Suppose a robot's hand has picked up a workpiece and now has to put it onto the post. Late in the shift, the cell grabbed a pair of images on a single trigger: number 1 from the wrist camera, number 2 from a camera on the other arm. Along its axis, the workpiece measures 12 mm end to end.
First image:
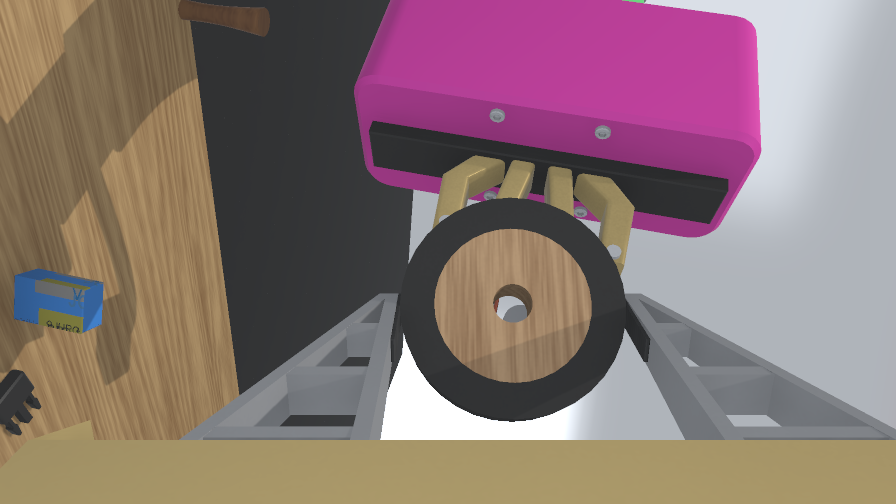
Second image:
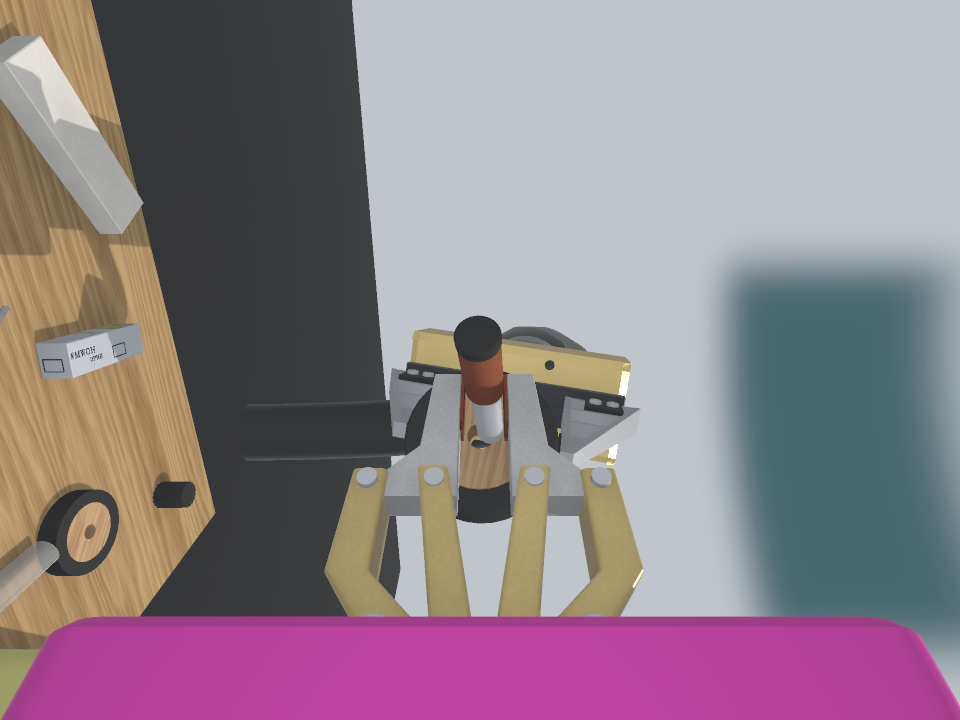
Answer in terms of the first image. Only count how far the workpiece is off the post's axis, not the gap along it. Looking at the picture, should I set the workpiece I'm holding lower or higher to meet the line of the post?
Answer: lower
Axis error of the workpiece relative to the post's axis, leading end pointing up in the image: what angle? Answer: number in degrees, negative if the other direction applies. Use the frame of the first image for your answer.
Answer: 0
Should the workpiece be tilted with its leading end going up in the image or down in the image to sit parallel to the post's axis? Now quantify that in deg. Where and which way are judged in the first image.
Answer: 0 degrees
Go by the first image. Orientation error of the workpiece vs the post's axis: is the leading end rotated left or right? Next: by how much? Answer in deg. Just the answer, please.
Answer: Right, 1 degree
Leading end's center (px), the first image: (508, 313)
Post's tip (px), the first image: (520, 321)
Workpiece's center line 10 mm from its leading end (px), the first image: (512, 305)
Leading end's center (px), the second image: (480, 435)
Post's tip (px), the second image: (490, 431)
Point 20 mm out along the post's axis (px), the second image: (493, 451)
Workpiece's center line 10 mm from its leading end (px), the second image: (482, 446)
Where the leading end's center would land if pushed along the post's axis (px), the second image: (480, 434)
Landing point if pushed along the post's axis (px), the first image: (508, 314)
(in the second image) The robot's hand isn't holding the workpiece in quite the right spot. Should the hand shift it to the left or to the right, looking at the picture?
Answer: It should shift it to the right.
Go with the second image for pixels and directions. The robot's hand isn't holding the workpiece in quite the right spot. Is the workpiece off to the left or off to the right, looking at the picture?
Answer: It's off to the left.
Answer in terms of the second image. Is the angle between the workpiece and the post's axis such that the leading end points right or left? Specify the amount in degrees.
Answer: Right, 1 degree
